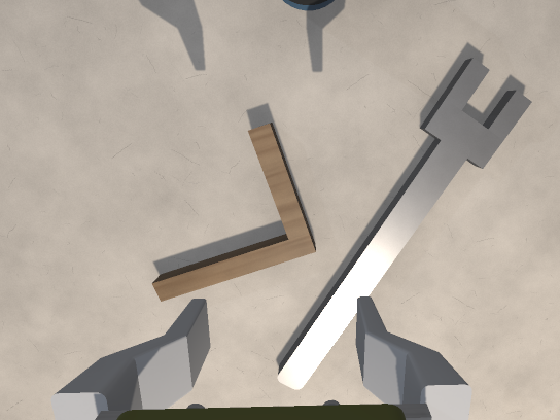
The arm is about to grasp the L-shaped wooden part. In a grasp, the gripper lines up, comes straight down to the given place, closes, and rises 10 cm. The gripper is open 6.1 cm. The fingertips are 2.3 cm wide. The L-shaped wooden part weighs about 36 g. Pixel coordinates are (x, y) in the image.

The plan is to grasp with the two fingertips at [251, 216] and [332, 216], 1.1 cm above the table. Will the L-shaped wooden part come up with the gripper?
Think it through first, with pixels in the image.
Way in: clear.
The fingers overlap it by 0.6 cm from their tips.
Width at the pads: 2.3 cm
Once gripped, the pads press on it head-on.
Weight: about 36 g
Center of mass: [253, 232], 3.4 cm horizontally from the middle of where it's gripped
The pads can hold that.
Answer: Yes.
